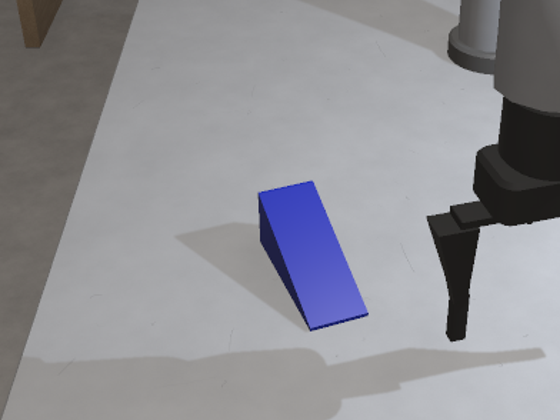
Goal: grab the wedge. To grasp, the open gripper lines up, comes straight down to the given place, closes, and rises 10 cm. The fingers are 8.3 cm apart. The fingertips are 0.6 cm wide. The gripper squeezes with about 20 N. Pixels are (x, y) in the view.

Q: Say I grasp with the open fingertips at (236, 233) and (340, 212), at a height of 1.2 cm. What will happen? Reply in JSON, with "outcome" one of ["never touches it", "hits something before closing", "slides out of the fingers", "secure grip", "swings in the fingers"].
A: {"outcome": "secure grip"}
